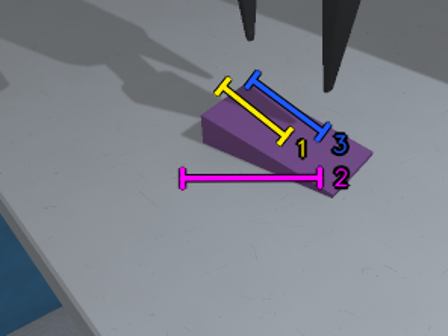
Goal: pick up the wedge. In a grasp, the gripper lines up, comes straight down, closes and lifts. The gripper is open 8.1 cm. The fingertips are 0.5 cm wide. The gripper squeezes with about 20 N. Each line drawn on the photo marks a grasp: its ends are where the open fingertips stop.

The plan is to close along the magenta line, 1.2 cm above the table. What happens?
The fingers miss it, and close on air.
